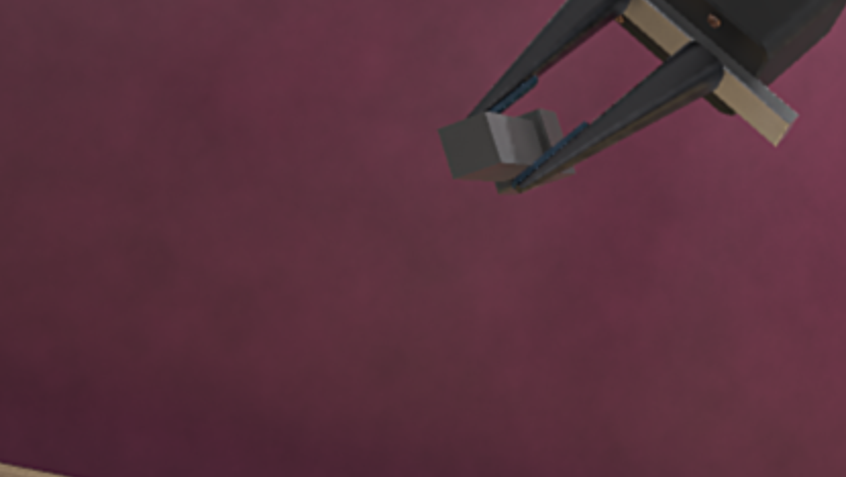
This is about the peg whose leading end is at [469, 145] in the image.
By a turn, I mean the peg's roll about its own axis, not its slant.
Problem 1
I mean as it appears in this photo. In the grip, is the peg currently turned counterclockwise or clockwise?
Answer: Clockwise
